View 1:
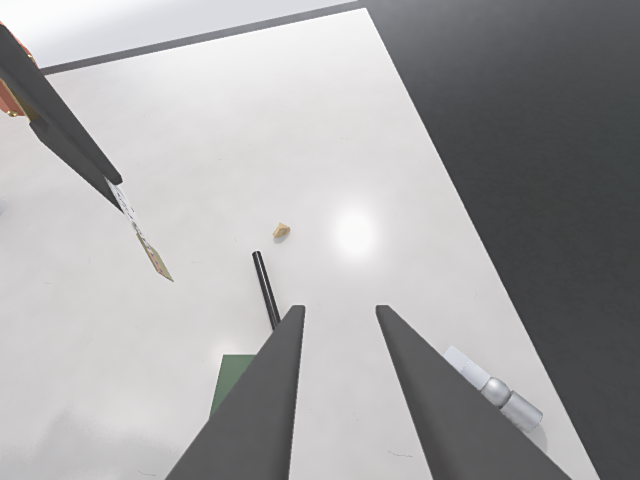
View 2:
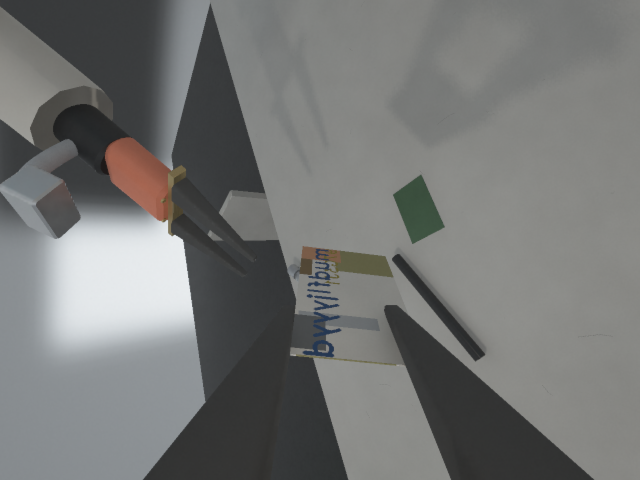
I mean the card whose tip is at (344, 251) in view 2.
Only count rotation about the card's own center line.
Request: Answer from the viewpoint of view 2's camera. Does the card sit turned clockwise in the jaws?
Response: yes

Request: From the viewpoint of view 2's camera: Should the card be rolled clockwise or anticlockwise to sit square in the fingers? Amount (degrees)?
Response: 8° anticlockwise

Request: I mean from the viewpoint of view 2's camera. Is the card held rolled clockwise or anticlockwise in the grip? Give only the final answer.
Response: clockwise

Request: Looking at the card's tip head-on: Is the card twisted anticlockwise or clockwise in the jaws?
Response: anticlockwise
